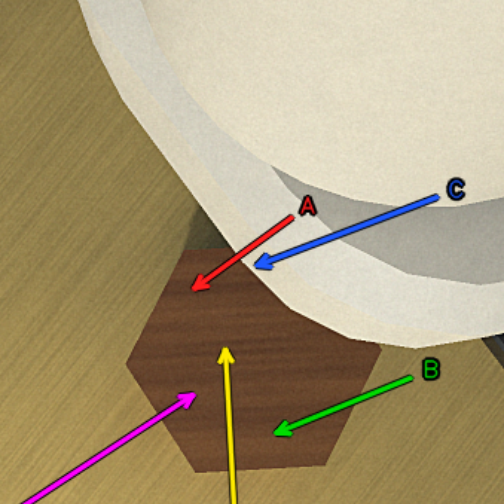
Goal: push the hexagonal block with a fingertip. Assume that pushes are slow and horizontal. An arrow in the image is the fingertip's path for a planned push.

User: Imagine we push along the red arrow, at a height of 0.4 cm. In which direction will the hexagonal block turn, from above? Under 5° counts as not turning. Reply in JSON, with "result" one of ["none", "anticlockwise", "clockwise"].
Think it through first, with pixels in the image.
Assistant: The push goes from [291, 217] to [194, 288].
In the image, it goes mostly left.
The center of mass is at [249, 360].
The push's line passes above the center of mass.
Pushing left, above the center of mass, turns it counterclockwise.
Answer: {"result": "anticlockwise"}
